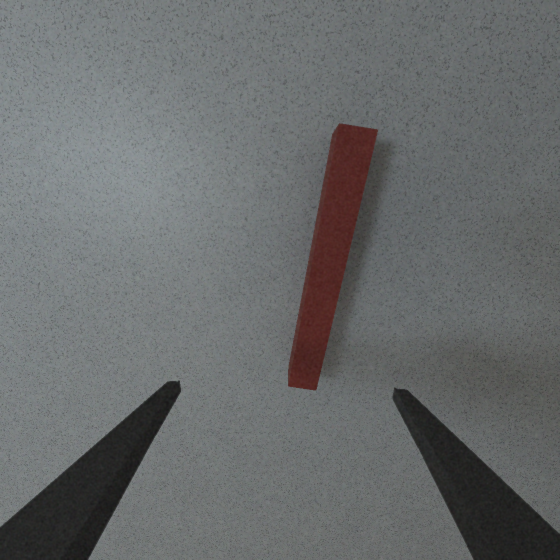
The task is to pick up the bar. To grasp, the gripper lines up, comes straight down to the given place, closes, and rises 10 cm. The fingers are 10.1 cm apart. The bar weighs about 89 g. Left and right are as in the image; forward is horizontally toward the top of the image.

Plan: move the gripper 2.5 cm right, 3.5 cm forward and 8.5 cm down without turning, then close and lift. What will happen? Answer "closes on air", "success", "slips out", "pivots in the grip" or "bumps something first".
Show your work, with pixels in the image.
Open fingertips: (253, 269) and (388, 272)
Their height above the table: 0.4 cm
Way in: clear.
The fingers overlap it by 2.0 cm from their tips.
Width at the pads: 2.2 cm
Once gripped, the pads press on it about 5° from head-on.
Weight: about 89 g
Center of mass: (323, 274), 0.1 cm horizontally from the middle of where it's gripped
The pads can hold that.
Answer: success

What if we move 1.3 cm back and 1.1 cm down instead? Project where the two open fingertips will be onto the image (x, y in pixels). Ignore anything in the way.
(192, 391) and (381, 397)

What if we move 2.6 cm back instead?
(185, 426) and (385, 434)

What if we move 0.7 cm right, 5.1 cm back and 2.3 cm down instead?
(216, 427) and (378, 434)

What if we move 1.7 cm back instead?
(184, 413) and (388, 421)

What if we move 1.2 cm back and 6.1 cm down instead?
(217, 340) and (357, 344)

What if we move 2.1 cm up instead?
(159, 422) and (414, 431)

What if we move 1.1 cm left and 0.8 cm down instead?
(166, 374) and (364, 380)
